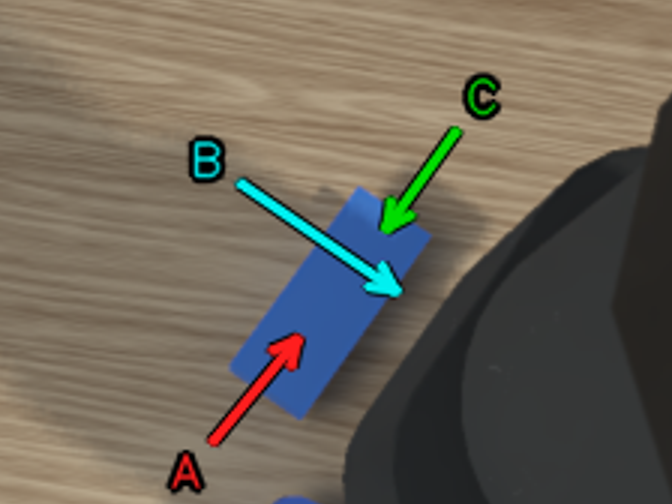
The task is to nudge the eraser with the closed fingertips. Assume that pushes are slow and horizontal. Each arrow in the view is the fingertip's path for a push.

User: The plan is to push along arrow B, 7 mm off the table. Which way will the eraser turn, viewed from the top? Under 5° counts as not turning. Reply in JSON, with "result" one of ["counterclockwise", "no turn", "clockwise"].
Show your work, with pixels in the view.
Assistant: The push goes from (241, 183) to (395, 290).
In the view, it goes mostly right.
The center of mass is at (328, 304).
The push's line passes above the center of mass.
Pushing right, above the center of mass, turns it clockwise.
Answer: {"result": "clockwise"}
